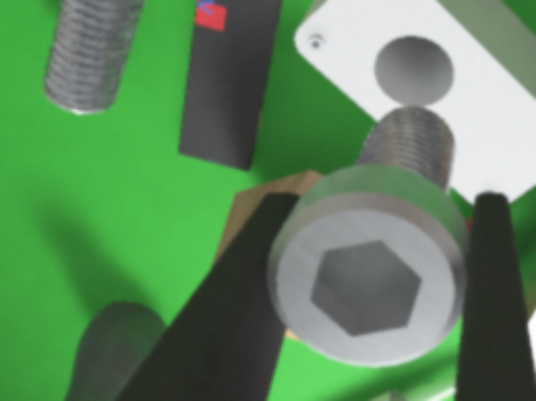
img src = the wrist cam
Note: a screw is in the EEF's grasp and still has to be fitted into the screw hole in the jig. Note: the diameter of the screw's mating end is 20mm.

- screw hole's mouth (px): [414, 72]
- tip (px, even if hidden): [413, 144]
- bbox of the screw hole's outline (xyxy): [373, 35, 454, 107]
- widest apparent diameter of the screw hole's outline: 82 px
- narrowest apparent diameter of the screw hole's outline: 71 px
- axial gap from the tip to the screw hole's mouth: 29.4 mm
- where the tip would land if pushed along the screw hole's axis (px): [427, 83]
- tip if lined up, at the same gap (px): [399, 132]

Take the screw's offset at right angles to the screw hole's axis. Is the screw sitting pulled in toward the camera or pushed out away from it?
Pushed out away from the camera, 2.3 mm.

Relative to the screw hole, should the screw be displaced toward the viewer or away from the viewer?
Toward the viewer

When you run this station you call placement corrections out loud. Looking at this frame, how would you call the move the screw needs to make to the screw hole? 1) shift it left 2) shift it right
1

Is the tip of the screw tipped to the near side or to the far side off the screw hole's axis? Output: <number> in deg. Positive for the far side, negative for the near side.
12

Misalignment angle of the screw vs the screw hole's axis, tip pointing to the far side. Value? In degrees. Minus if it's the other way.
12
